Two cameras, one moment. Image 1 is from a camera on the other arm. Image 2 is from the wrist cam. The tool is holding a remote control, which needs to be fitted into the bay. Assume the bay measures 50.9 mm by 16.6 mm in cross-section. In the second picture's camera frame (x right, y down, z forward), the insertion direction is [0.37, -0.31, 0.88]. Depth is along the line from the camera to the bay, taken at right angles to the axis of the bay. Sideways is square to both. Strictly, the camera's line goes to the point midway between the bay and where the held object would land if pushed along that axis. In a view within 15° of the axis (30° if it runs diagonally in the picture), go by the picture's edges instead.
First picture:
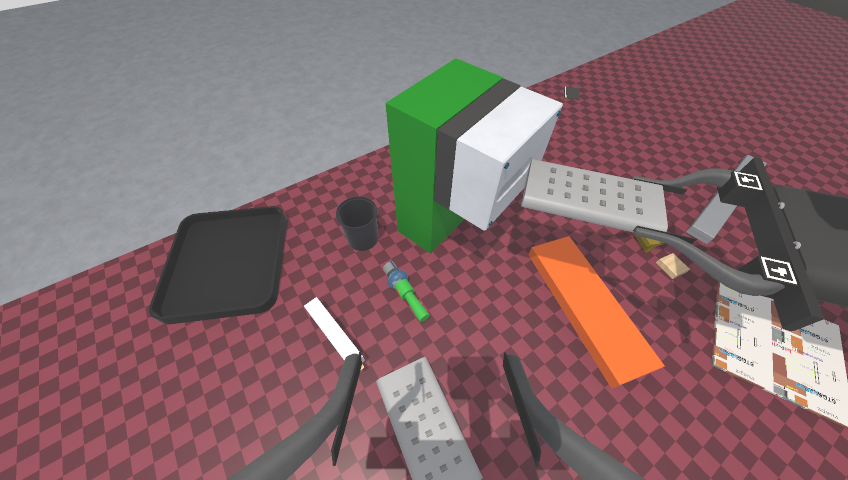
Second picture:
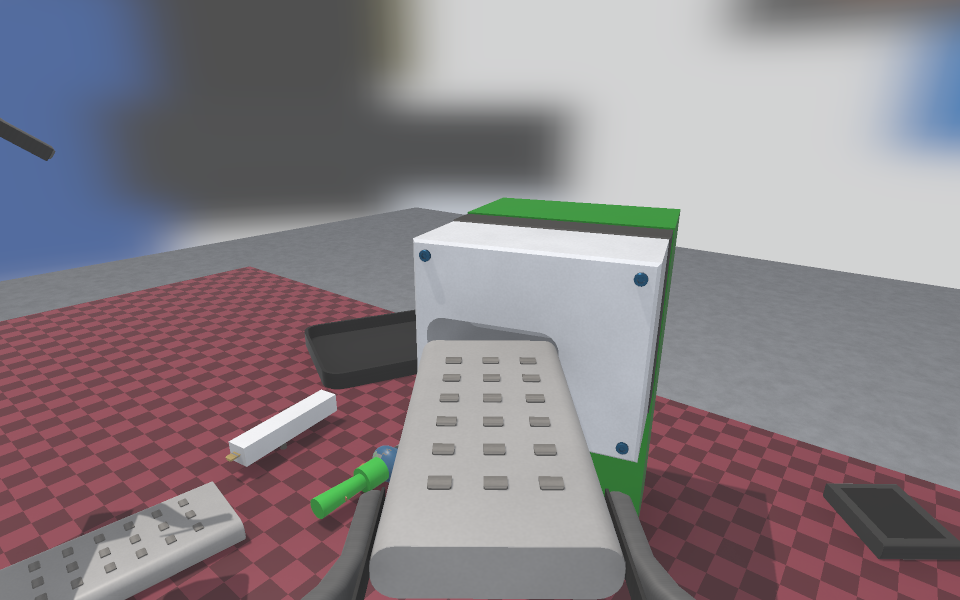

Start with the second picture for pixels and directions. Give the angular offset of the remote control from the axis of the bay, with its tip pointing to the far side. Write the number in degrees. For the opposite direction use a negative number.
14
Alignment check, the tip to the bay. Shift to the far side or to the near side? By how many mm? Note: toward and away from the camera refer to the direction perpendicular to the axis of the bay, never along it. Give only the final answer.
2.1 mm to the far side
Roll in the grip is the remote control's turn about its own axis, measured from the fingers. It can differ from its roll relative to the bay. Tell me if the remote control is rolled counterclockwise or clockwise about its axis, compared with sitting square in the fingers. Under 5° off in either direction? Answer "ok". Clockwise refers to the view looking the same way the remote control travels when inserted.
ok
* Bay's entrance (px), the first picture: (514, 179)
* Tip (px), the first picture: (526, 182)
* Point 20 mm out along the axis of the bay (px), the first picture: (537, 191)
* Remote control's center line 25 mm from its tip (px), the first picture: (560, 189)
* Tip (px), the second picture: (489, 356)
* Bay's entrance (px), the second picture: (489, 346)
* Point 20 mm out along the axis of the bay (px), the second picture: (468, 369)
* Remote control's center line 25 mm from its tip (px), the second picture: (490, 390)
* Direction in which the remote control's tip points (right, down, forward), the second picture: [0.00, -0.32, 0.95]
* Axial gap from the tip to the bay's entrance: 8.6 mm
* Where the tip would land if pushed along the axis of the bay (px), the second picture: (498, 347)
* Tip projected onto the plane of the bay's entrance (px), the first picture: (516, 176)
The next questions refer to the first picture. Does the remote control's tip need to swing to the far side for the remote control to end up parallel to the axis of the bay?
Yes
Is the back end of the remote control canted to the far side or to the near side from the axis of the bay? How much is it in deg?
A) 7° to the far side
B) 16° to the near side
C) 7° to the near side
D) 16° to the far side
D
